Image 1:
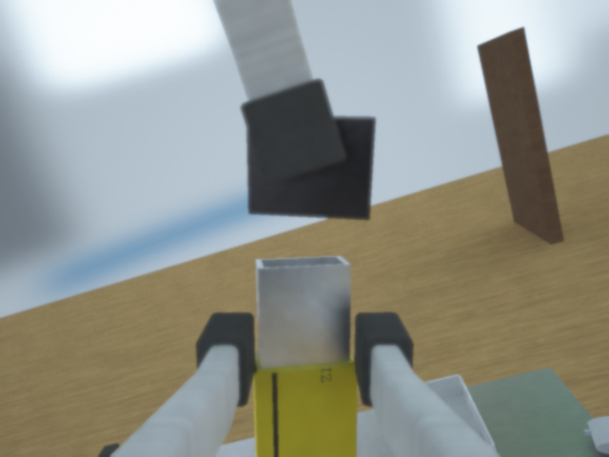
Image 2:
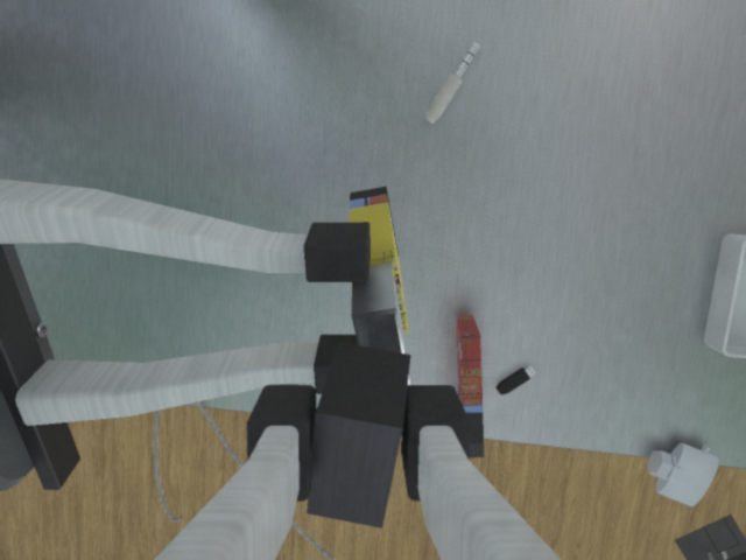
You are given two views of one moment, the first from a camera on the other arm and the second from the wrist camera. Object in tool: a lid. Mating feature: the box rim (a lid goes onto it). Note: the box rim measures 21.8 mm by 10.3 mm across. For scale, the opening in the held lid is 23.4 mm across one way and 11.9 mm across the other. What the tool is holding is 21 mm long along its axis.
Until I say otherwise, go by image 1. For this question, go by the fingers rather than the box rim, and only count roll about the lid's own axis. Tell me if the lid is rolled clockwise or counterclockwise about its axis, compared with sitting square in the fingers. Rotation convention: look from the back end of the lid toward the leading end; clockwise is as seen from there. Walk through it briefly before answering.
Across its leading end, its midline runs from (256, 206) to (369, 212)
Square in the fingers, that would run from (255, 208) to (369, 210)
So it's rolled about 6° clockwise
Answer: Clockwise
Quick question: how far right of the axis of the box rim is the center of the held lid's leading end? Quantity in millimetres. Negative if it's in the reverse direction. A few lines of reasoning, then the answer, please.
Leading end at (312, 209), box rim at (301, 261)
Gap along the axis ≈ 13.1 mm
Pushed straight on, it lands at (312, 265)
Its miss has a component of 10.9 px right
Scale that way ≈ 4.17 px/mm
Offset = 10.9 / 4.17 = 2.6 mm
Answer: +2.6
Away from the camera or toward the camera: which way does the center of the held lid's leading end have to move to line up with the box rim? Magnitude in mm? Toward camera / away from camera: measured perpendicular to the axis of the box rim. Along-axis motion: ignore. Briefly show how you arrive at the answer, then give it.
Image 1: leading end at (312, 209), box rim at (301, 261)
Image 2: leading end at (367, 396), box rim at (381, 350)
Let g be the gap along the axis, d the offset away from image 1's camera, and s the offset to the right in image 1
s ≈ 2.6 mm
In image 1 it looks 12.1 mm out along the axis: 0.98 g + 0.21 d = 12.1
In image 2 it looks -3.7 mm across the axis (right is positive): 1.0 d - 0.04 s = -3.7
Solving: g = 13.1 mm, d = -3.6 mm
Answer: Away, 3.6 mm
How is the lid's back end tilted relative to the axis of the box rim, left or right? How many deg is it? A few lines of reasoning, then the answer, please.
Leading end at (312, 209)
10 mm back along its center line: (313, 166)
If it were straight, that would be at (311, 165)
The difference has a component of 1.2 px right
At about 4.4 px/mm, that's 1.2 / 4.4 = 0.3 mm
Its back end leans asin(0.3 / 10) = 2° that way, so its leading end points left
Answer: Right, 2 degrees
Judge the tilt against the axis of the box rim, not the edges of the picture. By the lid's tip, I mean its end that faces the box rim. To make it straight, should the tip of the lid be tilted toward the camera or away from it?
The tip should be tilted 9° toward the camera.
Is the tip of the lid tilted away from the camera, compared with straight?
Yes
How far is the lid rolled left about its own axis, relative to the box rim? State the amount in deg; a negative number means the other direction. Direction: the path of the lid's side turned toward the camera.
+17
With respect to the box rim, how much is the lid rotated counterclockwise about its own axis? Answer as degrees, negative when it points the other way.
-17
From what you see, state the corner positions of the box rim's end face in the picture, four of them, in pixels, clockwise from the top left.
(255, 259), (340, 255), (350, 264), (258, 268)
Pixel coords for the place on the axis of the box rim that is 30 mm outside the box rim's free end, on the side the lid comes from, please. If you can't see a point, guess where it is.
(300, 136)
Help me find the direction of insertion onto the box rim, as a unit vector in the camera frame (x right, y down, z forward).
[0.01, 0.99, 0.13]
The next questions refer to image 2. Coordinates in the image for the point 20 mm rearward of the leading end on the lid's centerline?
(351, 470)
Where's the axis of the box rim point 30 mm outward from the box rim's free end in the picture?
(387, 444)
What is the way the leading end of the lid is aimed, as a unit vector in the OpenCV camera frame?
[0.13, -0.48, 0.87]
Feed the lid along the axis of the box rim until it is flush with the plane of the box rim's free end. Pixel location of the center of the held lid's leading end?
(366, 360)
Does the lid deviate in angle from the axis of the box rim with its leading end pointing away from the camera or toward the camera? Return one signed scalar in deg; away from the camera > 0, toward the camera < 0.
-1
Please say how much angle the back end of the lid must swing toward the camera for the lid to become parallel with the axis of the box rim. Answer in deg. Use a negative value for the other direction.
+1
